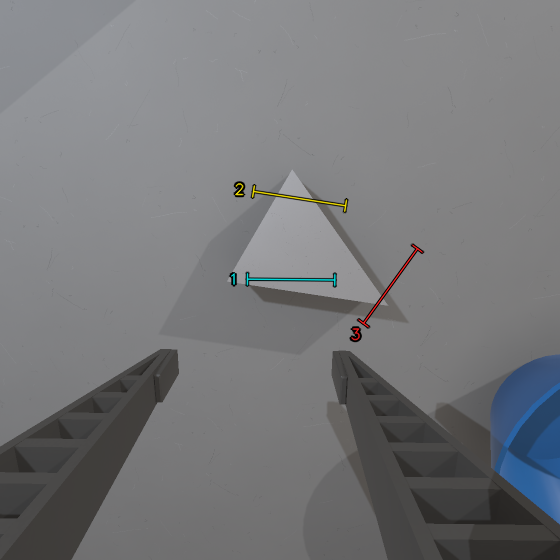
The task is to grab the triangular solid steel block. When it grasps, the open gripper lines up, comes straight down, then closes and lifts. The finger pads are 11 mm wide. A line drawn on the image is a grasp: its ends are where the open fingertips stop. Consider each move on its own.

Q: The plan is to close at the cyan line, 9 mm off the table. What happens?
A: A finger hits the triangular solid steel block on the way in.

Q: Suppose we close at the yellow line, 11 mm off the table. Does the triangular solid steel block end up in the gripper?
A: No
